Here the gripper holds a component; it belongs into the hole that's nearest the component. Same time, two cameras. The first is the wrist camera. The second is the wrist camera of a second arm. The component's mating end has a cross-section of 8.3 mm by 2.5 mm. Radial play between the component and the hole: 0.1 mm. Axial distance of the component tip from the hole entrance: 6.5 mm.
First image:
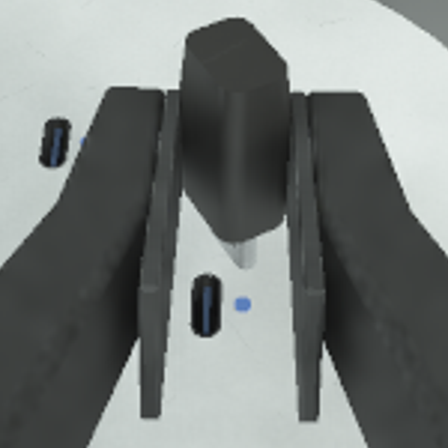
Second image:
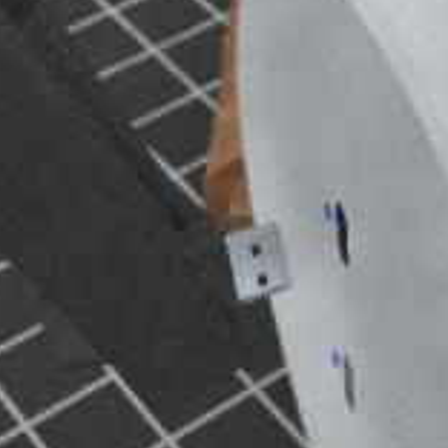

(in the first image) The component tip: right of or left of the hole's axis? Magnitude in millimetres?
3 mm right
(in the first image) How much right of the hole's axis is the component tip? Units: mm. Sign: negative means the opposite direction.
3
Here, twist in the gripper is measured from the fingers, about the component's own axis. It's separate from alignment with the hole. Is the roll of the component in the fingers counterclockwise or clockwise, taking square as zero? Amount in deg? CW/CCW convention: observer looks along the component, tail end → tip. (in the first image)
31° counterclockwise
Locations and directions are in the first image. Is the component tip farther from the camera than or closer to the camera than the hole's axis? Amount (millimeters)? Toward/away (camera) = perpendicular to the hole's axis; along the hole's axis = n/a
3 mm farther
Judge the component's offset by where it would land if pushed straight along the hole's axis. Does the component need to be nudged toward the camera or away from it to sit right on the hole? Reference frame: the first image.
Toward it
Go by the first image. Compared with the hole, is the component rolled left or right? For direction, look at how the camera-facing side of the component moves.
Right
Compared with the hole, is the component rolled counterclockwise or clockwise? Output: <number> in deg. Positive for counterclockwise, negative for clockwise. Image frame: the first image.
31
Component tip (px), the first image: [232, 245]
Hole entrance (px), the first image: [206, 305]
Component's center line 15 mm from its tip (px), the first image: [234, 152]
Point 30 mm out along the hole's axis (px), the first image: [206, 117]
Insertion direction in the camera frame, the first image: [-0.01, 0.69, 0.72]
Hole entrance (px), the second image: [342, 234]
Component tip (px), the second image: [283, 254]
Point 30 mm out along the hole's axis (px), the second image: [92, 308]
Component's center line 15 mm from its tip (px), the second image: [160, 290]
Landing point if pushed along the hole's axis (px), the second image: [334, 239]
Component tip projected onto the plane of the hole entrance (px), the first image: [231, 281]
